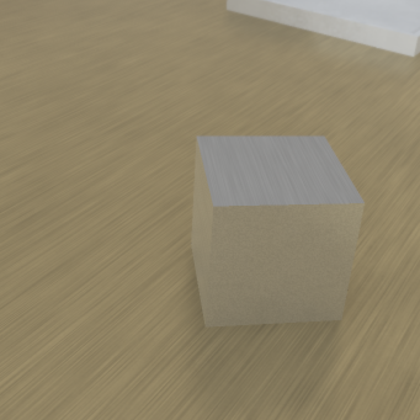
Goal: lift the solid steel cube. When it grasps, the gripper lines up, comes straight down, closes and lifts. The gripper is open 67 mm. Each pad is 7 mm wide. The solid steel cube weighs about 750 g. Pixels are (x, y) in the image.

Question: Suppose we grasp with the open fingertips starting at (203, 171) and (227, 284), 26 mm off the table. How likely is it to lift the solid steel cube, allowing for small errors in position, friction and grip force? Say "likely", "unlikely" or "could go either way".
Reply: likely
